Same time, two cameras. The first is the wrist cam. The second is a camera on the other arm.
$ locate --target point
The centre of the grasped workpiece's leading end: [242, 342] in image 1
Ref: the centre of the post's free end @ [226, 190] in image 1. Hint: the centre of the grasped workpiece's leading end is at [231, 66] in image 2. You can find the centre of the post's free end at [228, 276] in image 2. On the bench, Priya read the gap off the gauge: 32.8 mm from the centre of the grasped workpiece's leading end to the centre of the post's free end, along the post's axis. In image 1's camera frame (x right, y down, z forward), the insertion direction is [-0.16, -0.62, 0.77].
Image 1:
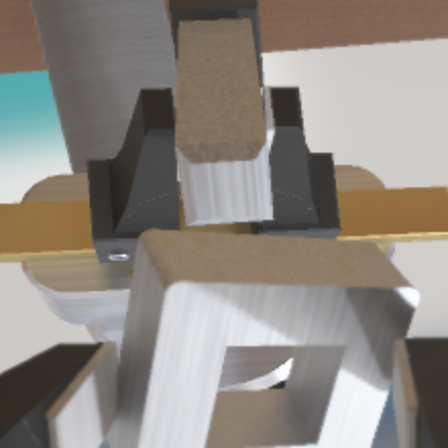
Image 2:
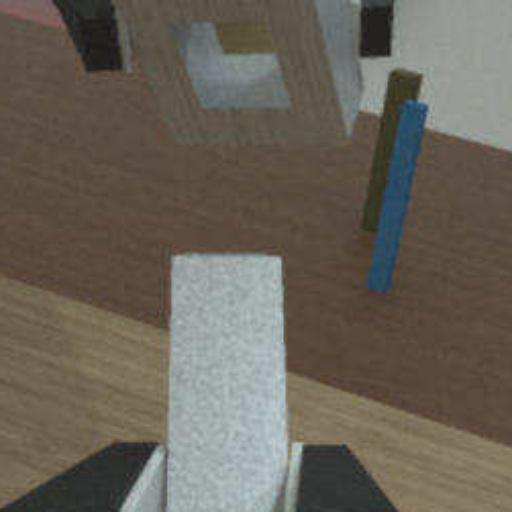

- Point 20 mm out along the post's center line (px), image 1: [230, 267]
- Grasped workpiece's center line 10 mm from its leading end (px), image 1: [271, 392]
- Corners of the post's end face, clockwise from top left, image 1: [190, 164], [255, 160], [259, 215], [198, 219]
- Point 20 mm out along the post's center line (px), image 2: [227, 151]
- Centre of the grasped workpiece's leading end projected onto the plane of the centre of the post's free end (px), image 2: [234, 265]
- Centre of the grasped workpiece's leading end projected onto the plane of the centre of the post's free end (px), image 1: [233, 203]
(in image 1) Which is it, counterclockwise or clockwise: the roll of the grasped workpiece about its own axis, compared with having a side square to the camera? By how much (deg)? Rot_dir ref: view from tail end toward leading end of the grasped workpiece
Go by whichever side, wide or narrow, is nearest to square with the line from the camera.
35.8° clockwise
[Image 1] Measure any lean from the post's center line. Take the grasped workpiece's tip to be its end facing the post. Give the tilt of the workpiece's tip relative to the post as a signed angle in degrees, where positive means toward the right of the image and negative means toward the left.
-16.0°
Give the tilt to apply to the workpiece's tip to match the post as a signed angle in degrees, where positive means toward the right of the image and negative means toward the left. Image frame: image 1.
+16.0°
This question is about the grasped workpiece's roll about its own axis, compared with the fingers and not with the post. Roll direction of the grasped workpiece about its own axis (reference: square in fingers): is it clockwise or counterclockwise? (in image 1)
Clockwise
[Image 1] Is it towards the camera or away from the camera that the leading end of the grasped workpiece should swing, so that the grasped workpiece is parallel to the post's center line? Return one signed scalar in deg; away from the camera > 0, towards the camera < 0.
-1.4
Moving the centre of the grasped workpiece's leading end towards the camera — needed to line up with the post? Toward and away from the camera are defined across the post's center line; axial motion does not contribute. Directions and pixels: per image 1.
Yes
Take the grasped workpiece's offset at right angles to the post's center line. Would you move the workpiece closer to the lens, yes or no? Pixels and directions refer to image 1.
Yes
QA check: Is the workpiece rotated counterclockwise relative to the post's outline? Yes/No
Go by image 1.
No
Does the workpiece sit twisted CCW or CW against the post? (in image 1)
It sits twisted 16.9° CW.
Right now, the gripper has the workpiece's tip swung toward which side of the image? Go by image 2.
Left
